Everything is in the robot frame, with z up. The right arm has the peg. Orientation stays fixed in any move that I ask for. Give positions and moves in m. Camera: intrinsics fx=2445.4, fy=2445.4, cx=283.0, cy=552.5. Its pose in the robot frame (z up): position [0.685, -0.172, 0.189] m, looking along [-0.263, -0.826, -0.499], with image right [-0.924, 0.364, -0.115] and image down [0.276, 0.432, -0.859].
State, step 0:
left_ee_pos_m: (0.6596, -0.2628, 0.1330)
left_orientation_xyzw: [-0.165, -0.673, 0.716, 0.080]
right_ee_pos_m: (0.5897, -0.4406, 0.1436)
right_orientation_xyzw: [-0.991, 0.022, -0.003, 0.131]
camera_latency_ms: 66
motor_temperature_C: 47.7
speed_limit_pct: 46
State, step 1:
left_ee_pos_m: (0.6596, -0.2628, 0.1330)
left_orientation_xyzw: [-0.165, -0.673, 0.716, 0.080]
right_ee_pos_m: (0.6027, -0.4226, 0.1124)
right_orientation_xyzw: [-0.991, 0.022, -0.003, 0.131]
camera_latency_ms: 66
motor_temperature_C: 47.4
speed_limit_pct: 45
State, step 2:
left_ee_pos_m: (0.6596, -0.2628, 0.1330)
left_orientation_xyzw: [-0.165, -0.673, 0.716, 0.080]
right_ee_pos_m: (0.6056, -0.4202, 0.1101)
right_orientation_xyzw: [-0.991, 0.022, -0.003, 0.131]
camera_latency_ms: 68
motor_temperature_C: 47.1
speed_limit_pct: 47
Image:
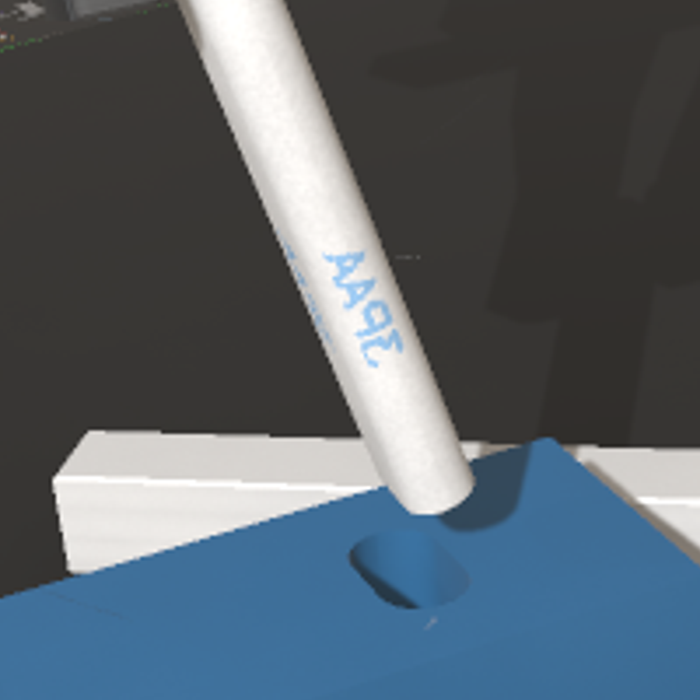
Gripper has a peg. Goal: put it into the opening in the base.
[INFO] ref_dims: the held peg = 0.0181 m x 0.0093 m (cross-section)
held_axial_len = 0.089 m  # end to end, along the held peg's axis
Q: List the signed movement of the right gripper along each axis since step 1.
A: (0.0029, 0.0024, -0.0023)
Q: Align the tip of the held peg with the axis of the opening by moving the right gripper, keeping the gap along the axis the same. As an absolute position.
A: (0.6098, -0.4183, 0.1101)
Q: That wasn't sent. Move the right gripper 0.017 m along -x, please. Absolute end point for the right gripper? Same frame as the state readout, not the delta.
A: (0.5886, -0.4202, 0.1101)
